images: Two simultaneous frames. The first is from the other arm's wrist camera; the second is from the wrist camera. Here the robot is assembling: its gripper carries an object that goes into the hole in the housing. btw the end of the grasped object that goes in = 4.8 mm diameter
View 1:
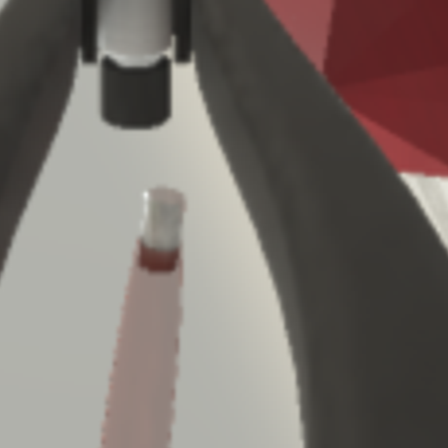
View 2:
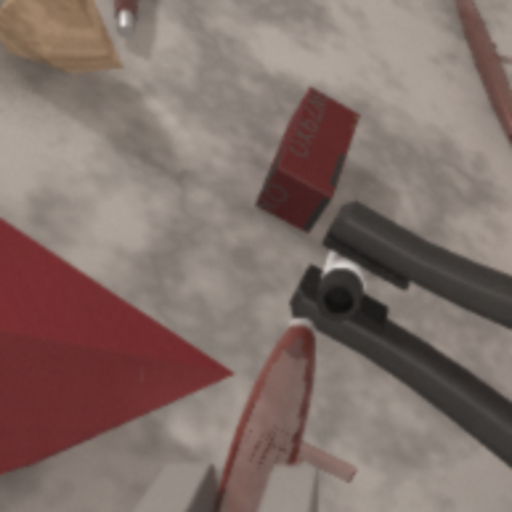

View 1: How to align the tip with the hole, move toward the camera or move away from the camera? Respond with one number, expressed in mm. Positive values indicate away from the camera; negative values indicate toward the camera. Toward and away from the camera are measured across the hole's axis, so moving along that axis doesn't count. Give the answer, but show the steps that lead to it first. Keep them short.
View 1: tip at (166, 195), hole at (135, 118)
View 2: tip at (302, 330), hole at (338, 301)
Let g be the gap along the axis, d the offset away from view 1's camera, and s the offset to the right in view 1
s ≈ 3.6 mm
In view 1 it looks 9.0 mm out along the axis: 0.94 g - 0.35 d = 9.0
In view 2 it looks -5.0 mm across the axis (right is positive): -0.97 d - 0.25 s = -5.0
Solving: g = 11.1 mm, d = 4.2 mm
So: -4.2
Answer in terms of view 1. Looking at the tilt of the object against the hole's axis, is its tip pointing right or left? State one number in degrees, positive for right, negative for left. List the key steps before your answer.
Tip at (166, 195)
30 mm back along its center line: (138, 423)
If it were straight, that would be at (165, 428)
The difference has a component of 27.4 px left
At about 8.07 px/mm, that's 27.4 / 8.07 = 3.4 mm
Its tail end leans asin(3.4 / 30) = 7° that way, so its tip points right
So: 7
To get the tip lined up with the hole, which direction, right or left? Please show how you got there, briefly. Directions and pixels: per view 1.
Tip at (166, 195), hole at (135, 118)
Gap along the axis ≈ 11.2 mm
Pushed straight in, it lands at (166, 105)
Its miss has a component of 30.5 px right
Scale that way ≈ 8.45 px/mm
Offset = 30.5 / 8.45 = 3.6 mm
So: Left
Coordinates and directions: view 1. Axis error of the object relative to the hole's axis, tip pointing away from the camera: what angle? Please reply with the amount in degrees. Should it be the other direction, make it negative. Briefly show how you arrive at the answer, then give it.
Tip at (166, 195)
30 mm back along its center line: (138, 423)
If it were straight, that would be at (165, 428)
The difference has a component of 3.0 px away from the camera
At about 4.5 px/mm, that's 3.0 / 4.5 = 0.7 mm
Its tail end leans asin(0.7 / 30) = 1° that way, so its tip points toward the camera
So: -1
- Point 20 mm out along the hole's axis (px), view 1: (135, 280)
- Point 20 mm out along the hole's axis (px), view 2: (328, 345)
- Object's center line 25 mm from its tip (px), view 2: (287, 377)
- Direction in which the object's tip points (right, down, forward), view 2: [-0.01, -0.34, 0.94]
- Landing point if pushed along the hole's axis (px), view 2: (309, 307)
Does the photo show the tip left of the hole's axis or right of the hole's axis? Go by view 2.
Left
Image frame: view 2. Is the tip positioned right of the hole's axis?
No
